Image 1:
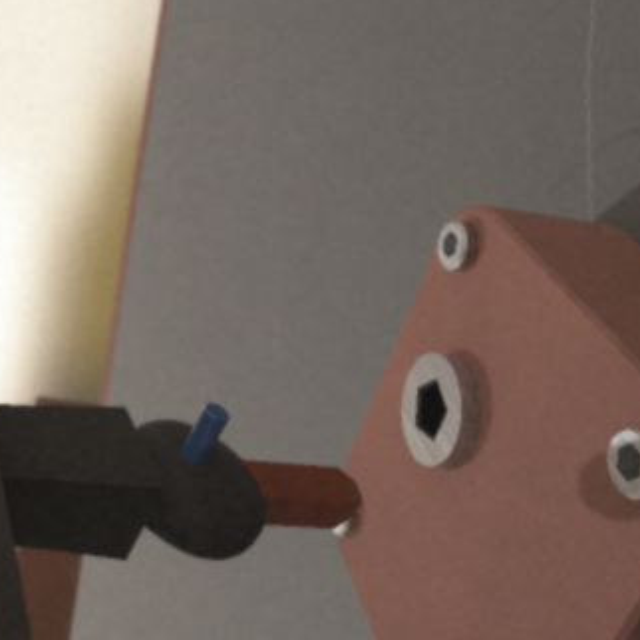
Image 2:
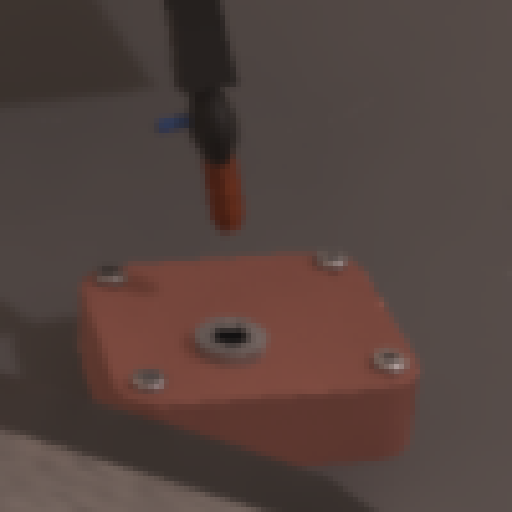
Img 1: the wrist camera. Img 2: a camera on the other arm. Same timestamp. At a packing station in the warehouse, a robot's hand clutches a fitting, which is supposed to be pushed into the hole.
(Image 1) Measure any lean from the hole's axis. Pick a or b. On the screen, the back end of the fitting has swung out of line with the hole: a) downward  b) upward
a

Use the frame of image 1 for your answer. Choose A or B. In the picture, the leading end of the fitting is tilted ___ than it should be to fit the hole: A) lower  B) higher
B

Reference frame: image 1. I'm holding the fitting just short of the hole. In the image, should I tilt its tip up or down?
Down

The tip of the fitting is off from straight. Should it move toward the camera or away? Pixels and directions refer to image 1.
toward

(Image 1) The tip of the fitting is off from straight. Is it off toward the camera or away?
away

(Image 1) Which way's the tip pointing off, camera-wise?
Away from the camera.

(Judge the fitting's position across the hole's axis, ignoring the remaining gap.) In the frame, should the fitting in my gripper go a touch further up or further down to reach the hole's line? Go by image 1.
up

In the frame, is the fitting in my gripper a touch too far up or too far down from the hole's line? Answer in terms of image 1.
down

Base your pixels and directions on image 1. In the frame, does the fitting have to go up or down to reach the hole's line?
It has to go up in the frame.

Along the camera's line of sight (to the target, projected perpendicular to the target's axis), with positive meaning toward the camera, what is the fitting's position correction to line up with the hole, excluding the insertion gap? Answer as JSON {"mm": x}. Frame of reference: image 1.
{"mm": -9}

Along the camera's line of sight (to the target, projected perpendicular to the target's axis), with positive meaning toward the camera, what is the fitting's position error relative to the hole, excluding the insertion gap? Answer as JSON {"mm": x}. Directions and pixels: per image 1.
{"mm": 9}
